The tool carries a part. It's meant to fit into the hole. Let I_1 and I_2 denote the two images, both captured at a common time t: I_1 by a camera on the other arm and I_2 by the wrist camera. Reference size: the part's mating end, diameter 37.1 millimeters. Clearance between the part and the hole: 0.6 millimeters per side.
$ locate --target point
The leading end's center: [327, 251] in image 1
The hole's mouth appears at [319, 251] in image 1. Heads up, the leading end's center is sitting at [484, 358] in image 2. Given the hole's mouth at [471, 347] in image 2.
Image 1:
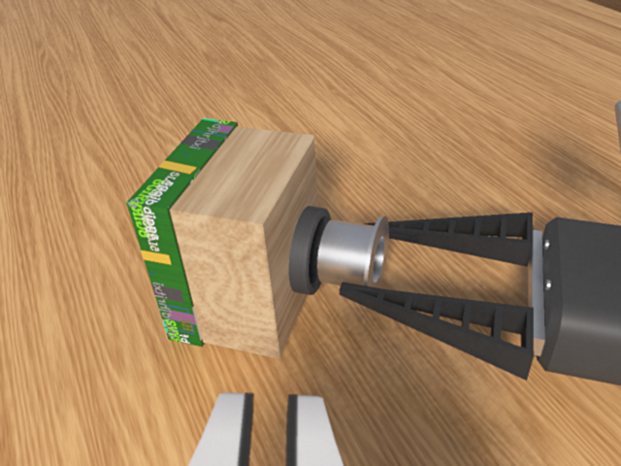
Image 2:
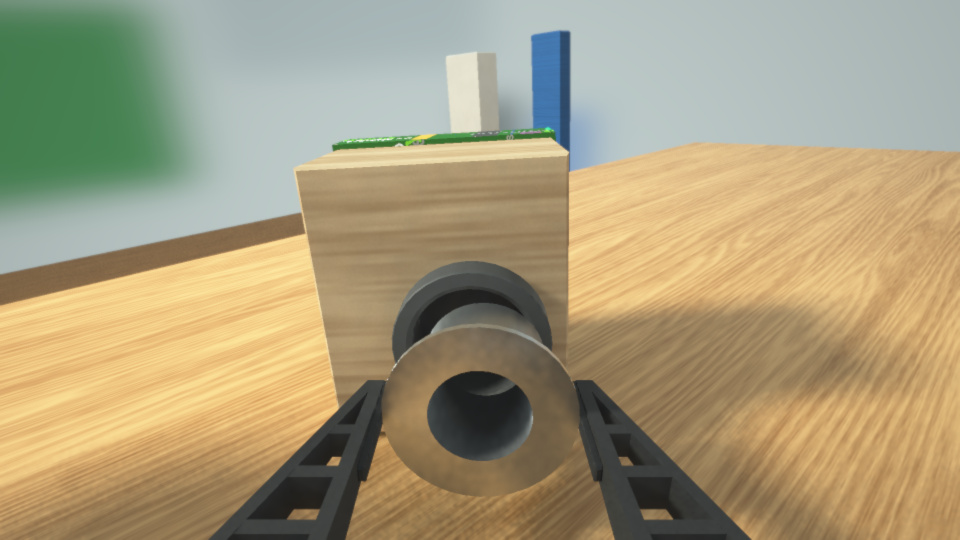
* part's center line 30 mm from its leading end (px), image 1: [378, 259]
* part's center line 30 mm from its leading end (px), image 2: [479, 416]
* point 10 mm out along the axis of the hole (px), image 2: [470, 363]
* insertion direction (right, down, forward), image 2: [0.02, -0.34, 0.94]
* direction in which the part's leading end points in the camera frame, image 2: [0.05, -0.32, 0.95]
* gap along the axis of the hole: 0.38 cm
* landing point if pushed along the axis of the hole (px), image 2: [484, 352]
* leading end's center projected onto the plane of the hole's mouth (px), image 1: [321, 250]
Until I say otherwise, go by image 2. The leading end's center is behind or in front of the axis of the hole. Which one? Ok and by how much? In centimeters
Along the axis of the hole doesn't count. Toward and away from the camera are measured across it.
behind, 0.15 cm
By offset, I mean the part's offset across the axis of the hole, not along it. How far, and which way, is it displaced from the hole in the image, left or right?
4.1 mm right
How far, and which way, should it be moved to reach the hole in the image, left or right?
4.1 mm left
